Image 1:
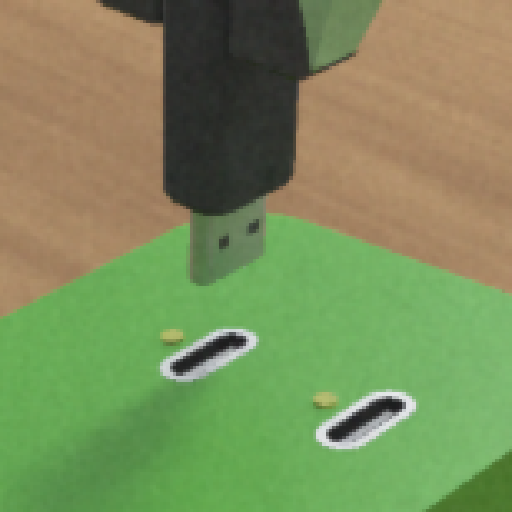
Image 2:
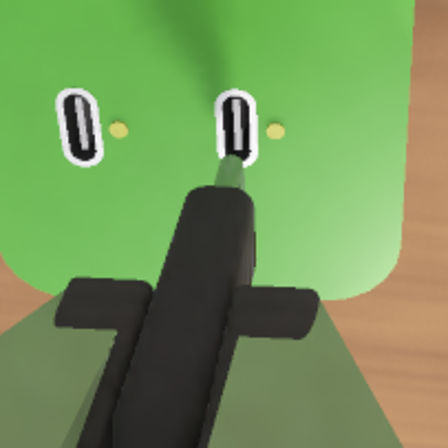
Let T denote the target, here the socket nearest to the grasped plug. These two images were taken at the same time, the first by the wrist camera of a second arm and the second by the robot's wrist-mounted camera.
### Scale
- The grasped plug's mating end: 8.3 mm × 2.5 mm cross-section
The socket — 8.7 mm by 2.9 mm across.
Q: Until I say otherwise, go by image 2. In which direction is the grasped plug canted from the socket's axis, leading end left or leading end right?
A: Right

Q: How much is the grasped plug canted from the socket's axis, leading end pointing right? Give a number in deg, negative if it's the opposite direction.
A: +4

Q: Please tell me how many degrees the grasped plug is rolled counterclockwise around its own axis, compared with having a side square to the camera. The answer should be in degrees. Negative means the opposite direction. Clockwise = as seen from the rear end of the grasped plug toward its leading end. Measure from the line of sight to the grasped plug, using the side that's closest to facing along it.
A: +14

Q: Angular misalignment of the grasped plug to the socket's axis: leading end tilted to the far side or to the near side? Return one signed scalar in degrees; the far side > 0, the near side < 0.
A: -1

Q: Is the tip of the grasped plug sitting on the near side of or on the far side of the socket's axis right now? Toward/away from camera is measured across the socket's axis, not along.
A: Far side

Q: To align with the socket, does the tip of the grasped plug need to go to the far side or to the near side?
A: Near side
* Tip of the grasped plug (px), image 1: [226, 267]
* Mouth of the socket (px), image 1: [209, 354]
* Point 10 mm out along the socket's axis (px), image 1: [205, 242]
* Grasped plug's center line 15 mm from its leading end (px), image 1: [231, 87]
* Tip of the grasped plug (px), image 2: [233, 186]
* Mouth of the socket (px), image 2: [236, 129]
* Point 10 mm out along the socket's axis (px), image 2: [227, 183]
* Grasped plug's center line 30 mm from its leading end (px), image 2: [172, 415]
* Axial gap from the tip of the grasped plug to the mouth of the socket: 6.8 mm
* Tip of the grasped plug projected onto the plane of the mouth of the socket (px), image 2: [239, 149]
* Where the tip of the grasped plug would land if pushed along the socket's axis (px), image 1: [228, 342]

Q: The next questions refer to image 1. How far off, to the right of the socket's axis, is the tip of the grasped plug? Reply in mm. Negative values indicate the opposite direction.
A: +1.7
